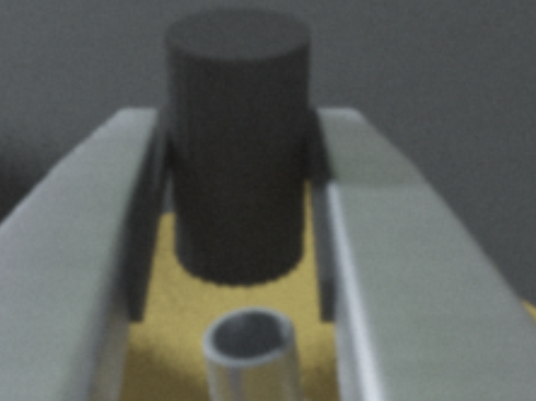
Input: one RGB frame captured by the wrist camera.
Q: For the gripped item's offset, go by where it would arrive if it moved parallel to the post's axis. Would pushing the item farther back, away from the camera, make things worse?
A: Yes

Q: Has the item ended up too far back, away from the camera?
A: Yes

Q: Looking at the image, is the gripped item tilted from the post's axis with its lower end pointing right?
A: No

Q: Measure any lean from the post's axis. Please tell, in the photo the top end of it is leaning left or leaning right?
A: right

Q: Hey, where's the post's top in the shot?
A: (249, 334)

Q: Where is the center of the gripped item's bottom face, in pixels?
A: (239, 249)

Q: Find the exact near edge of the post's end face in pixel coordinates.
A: (253, 365)

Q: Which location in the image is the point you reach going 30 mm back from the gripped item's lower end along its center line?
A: (237, 37)

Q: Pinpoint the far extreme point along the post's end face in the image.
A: (245, 306)

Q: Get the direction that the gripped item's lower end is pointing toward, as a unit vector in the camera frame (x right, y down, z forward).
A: [0.00, 0.90, 0.44]

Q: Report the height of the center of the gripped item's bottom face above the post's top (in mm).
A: 9.9 mm

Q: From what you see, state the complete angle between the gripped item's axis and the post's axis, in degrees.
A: 6°
